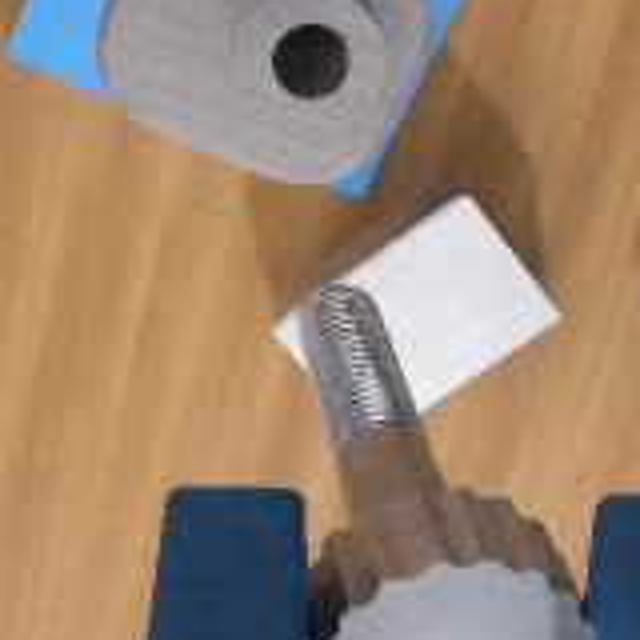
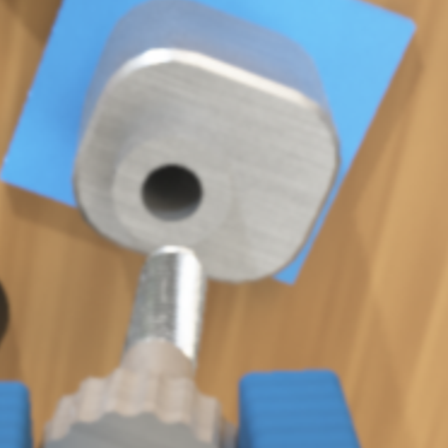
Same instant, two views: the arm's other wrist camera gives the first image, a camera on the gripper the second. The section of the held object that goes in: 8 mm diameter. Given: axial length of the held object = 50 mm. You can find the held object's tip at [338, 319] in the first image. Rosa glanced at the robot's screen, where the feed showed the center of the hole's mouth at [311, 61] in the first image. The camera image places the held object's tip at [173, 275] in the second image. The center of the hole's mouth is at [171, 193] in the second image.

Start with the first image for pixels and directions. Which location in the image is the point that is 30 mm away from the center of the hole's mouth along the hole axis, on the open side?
[328, 150]
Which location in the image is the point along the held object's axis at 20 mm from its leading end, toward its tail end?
[375, 434]
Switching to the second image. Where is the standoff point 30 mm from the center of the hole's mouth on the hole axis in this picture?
[172, 275]
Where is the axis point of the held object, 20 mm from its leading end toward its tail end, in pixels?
[160, 352]
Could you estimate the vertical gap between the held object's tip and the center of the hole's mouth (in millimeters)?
50.0
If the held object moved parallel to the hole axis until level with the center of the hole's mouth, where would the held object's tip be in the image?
[172, 136]
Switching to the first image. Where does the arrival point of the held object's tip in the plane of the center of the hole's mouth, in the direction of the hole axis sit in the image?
[307, 133]
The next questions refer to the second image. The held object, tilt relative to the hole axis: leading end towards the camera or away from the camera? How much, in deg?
1° away
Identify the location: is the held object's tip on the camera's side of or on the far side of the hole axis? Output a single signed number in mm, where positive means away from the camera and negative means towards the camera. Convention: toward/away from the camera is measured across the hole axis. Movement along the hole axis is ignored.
-9.2
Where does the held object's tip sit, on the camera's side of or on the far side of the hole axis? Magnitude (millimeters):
9.2 mm to the camera's side
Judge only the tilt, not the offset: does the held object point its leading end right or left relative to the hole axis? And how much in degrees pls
4° right
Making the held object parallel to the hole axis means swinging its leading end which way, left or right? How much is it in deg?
4° left
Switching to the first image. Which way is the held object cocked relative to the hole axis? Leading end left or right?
left
